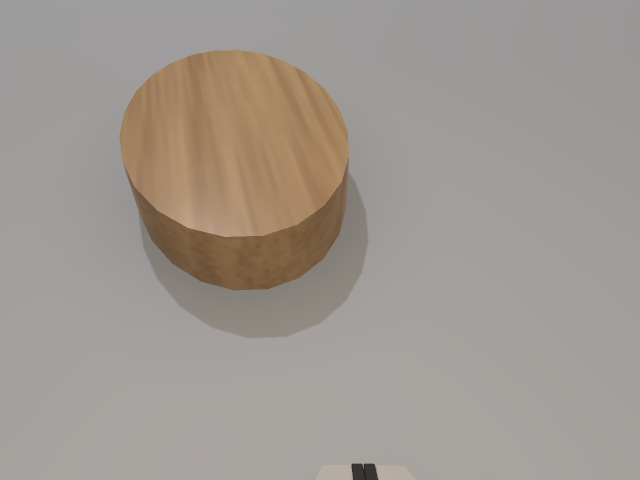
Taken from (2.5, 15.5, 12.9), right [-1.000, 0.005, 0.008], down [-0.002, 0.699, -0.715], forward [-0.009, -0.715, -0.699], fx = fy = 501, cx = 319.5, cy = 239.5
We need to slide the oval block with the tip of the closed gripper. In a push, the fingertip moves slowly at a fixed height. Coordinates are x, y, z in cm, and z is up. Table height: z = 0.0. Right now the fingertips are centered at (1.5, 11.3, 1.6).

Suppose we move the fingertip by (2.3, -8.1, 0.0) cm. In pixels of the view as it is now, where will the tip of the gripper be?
(277, 224)

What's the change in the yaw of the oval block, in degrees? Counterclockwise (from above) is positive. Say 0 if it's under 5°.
0

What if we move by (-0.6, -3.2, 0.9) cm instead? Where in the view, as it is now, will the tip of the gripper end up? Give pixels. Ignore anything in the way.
(381, 330)
